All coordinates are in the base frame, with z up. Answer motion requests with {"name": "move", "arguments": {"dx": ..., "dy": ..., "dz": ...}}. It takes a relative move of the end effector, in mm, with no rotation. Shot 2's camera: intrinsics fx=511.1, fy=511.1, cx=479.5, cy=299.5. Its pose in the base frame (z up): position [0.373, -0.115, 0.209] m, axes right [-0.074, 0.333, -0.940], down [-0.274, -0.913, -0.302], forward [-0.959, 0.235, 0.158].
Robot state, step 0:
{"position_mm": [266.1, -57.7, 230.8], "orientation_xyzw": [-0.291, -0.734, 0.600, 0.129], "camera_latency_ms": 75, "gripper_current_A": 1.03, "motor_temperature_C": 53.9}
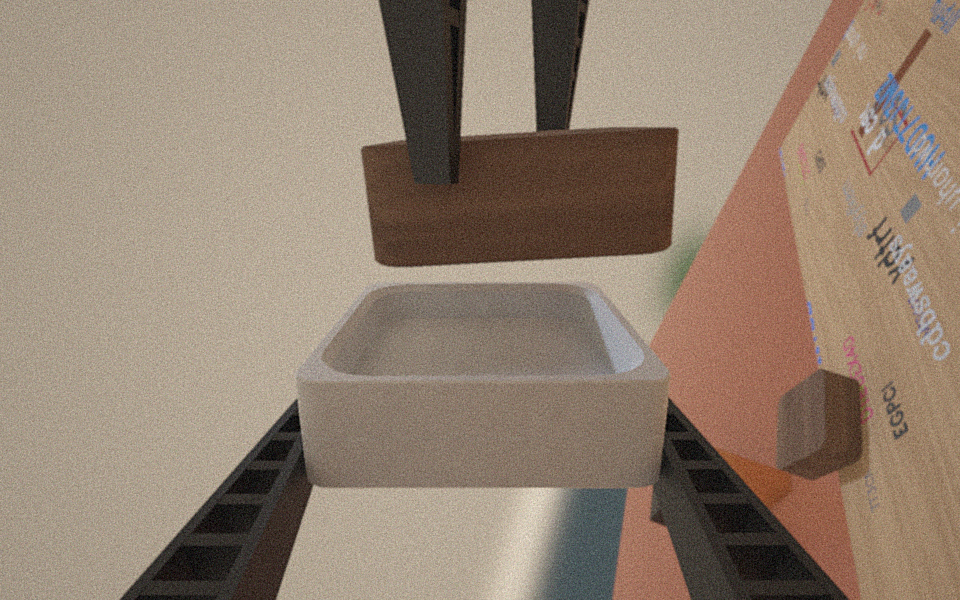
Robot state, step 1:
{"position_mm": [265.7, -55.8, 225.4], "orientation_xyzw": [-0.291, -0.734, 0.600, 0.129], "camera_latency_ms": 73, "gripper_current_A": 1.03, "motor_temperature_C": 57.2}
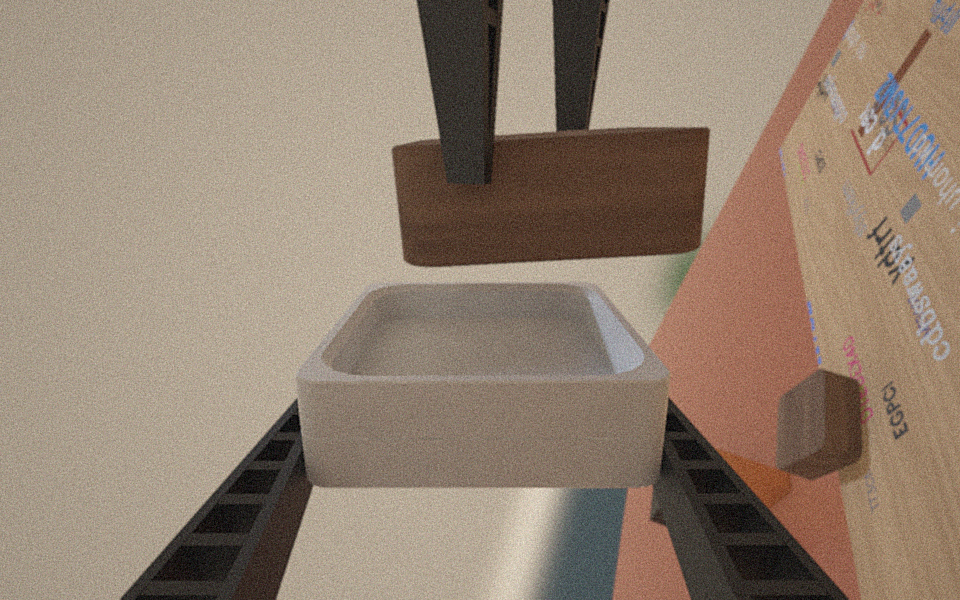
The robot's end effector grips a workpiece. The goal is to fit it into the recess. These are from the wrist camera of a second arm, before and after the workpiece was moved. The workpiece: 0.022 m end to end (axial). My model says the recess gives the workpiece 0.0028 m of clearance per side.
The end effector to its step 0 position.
{"name": "move", "arguments": {"dx": 0.4, "dy": -1.9, "dz": 5.4}}
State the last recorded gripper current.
1.03 A
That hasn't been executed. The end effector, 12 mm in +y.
{"name": "move", "arguments": {"dx": 0.0, "dy": 12.0, "dz": 0.0}}
